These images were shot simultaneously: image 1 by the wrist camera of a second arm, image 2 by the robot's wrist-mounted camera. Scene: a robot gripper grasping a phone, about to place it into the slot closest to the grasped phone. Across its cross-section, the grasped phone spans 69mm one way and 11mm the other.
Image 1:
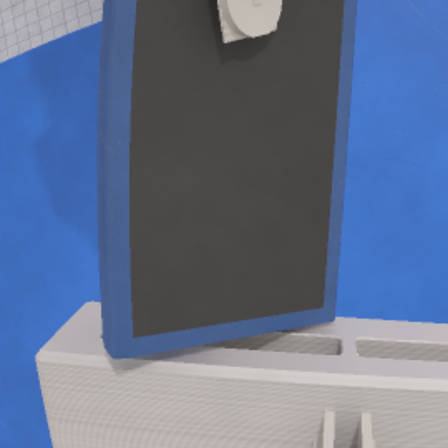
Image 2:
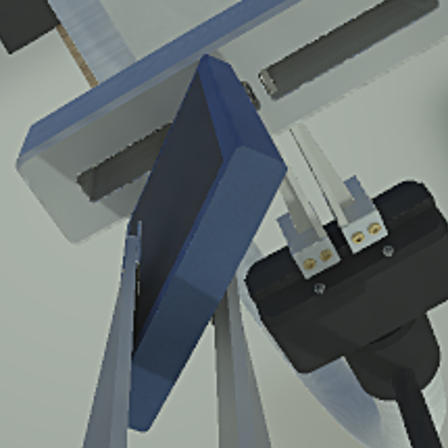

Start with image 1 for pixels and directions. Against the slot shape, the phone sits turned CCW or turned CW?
CCW
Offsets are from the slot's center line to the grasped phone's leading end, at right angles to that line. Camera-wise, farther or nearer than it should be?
Nearer
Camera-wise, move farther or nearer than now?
Farther
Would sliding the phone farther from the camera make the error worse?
No
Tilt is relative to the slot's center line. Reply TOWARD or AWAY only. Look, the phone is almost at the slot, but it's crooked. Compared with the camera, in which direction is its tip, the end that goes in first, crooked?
TOWARD
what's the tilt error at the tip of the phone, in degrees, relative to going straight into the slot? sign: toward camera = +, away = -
+5°
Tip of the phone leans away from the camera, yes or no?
No
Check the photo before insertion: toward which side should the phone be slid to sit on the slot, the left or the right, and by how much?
The left, 2 mm
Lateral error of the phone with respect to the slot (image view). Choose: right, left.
Right
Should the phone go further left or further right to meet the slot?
left
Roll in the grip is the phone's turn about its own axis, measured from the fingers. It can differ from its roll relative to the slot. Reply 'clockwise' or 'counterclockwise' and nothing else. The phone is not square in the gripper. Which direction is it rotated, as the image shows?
clockwise
